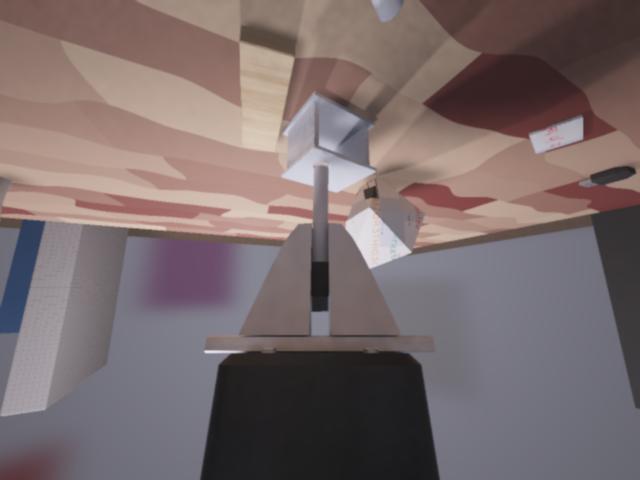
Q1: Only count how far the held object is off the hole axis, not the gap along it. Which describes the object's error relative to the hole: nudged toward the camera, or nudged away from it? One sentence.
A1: It's nudged toward the camera.

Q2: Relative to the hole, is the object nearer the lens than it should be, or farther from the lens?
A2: Nearer

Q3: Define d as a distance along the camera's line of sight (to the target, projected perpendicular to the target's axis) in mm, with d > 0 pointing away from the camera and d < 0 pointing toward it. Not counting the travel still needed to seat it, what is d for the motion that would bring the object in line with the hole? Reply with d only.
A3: 7
